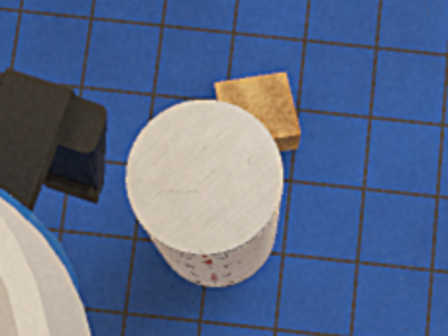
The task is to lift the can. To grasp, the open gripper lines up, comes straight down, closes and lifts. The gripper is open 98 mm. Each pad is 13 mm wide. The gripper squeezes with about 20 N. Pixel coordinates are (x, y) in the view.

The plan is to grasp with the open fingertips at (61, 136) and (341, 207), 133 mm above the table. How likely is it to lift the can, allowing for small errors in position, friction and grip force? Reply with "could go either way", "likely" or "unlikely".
could go either way
